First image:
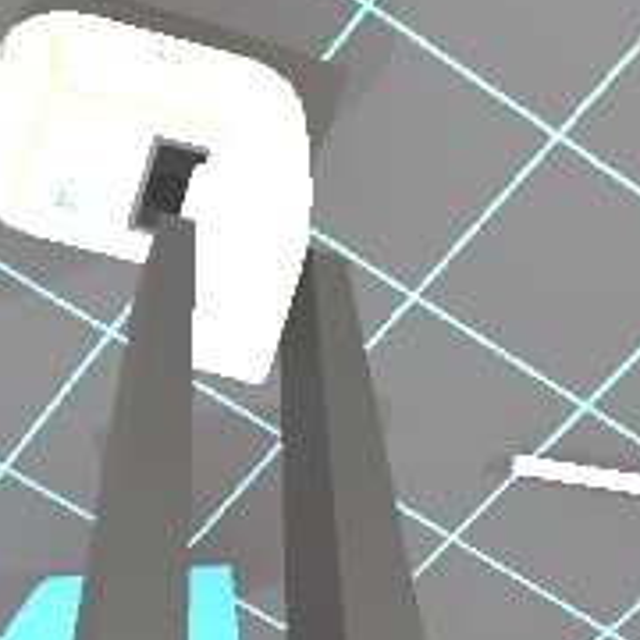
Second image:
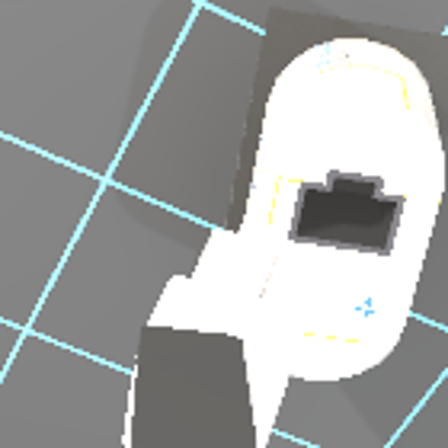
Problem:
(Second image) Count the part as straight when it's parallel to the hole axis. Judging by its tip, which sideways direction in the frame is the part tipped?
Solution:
Right
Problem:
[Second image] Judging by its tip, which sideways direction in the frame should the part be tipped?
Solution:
Left
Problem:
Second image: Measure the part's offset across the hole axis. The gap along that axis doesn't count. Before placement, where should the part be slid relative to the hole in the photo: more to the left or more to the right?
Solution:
It should be slid more to the right.
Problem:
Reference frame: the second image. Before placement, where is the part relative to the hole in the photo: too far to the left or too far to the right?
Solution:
It's too far to the left.
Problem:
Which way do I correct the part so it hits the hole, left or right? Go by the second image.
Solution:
right
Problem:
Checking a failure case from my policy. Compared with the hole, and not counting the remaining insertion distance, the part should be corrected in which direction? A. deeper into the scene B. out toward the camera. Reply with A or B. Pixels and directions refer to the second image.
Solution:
A
